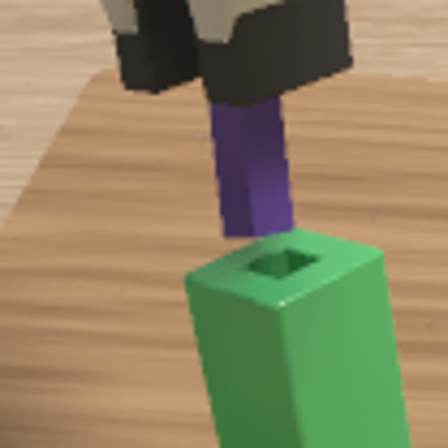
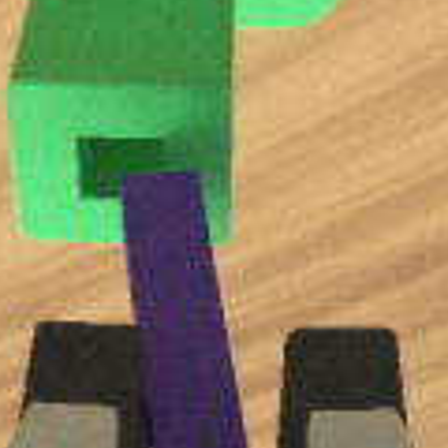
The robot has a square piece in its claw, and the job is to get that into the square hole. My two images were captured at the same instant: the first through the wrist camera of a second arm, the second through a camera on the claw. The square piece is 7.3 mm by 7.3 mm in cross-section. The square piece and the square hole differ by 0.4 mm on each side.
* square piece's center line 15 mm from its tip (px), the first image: [247, 127]
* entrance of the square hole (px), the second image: [121, 170]

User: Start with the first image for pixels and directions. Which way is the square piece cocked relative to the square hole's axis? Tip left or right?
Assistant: left

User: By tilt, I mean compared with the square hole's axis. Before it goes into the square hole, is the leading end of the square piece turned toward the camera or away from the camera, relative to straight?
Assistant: toward
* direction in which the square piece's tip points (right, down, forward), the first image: [0.09, 0.98, 0.18]
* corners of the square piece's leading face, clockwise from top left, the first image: [223, 238], [263, 230], [295, 230], [254, 238]
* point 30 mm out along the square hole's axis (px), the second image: [92, 415]
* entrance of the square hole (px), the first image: [282, 262]
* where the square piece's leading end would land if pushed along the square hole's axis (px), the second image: [160, 170]
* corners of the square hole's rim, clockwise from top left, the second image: [77, 138], [162, 141], [163, 201], [81, 198]
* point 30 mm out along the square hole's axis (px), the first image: [248, 54]

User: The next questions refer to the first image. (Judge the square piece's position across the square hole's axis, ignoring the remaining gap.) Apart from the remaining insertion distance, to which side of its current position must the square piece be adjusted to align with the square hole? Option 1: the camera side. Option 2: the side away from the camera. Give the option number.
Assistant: 1

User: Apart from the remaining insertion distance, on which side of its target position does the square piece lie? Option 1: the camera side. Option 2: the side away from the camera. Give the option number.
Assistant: 2
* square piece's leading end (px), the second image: [158, 195]
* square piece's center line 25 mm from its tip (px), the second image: [195, 431]
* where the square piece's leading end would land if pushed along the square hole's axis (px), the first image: [263, 258]
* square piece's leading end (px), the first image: [259, 234]
